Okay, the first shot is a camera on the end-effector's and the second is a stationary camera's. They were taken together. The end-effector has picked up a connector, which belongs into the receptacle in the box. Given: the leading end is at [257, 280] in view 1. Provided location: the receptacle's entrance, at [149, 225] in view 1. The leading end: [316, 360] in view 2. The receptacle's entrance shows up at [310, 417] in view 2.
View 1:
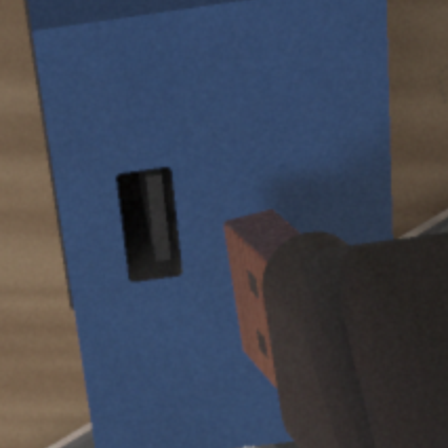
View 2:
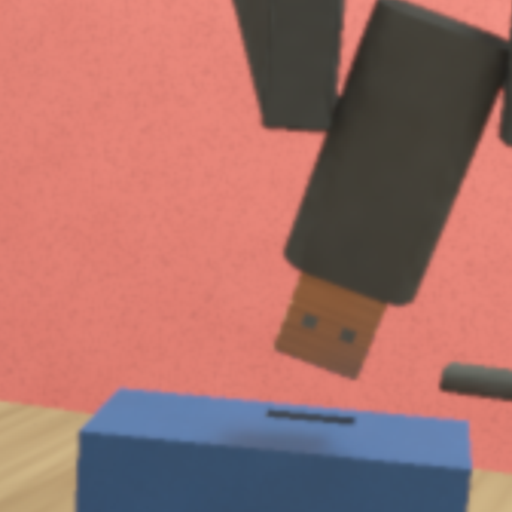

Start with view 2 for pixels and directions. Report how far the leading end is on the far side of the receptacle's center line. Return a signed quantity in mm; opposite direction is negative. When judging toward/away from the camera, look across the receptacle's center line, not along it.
-7.8

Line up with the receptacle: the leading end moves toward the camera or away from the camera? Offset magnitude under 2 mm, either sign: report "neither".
away

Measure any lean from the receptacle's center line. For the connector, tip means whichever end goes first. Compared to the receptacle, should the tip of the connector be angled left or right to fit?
Right.

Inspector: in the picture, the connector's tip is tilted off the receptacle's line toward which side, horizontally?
Left

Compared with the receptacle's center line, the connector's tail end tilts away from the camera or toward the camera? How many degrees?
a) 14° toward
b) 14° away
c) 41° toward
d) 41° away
a

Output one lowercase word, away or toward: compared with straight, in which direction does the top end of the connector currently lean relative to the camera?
toward
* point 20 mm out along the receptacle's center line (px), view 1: [183, 385]
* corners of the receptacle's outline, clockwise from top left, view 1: [115, 173], [171, 166], [183, 275], [129, 283]
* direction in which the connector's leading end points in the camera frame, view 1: [-0.17, -0.21, 0.96]
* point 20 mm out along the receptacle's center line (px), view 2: [323, 272]
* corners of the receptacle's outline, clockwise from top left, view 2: [268, 409], [356, 417], [354, 425], [264, 416]
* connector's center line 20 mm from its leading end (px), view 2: [369, 223]
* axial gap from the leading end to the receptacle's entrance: 9.4 mm
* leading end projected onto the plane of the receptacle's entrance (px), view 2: [309, 429]
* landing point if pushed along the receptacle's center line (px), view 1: [237, 209]

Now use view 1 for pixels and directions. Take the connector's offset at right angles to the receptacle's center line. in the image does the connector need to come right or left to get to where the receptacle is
left
